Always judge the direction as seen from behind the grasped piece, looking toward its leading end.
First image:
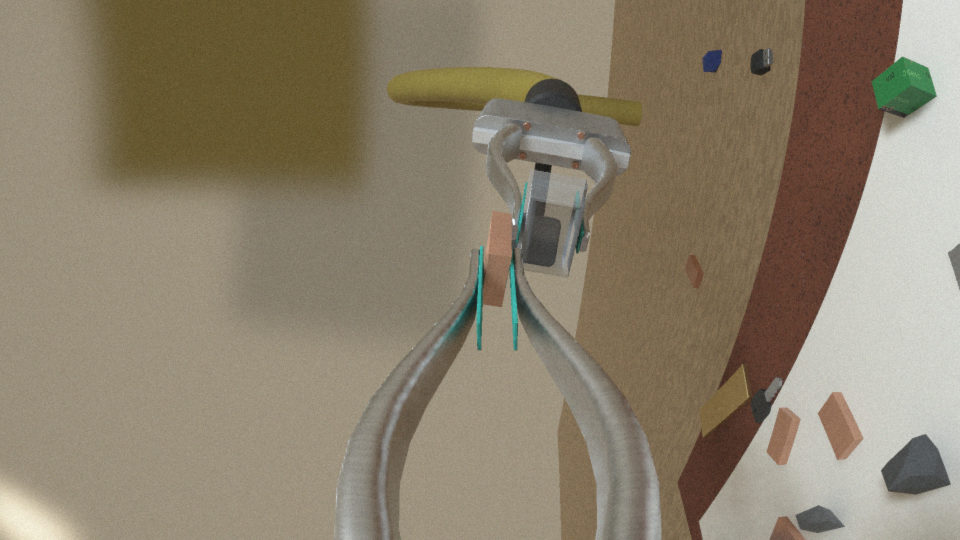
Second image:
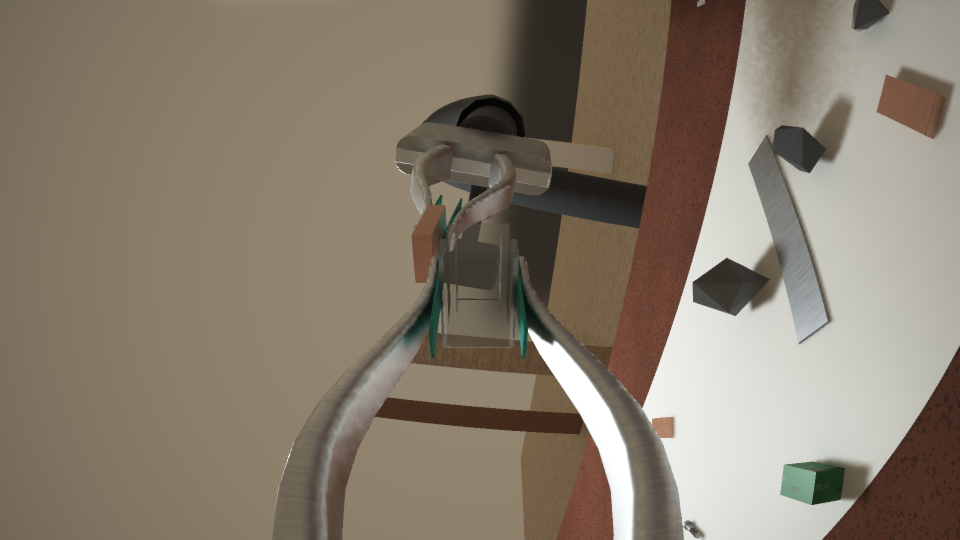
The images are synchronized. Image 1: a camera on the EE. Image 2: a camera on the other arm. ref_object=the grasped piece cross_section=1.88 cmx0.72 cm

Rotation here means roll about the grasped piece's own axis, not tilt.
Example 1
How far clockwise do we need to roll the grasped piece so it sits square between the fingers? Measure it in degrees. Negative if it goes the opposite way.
-9
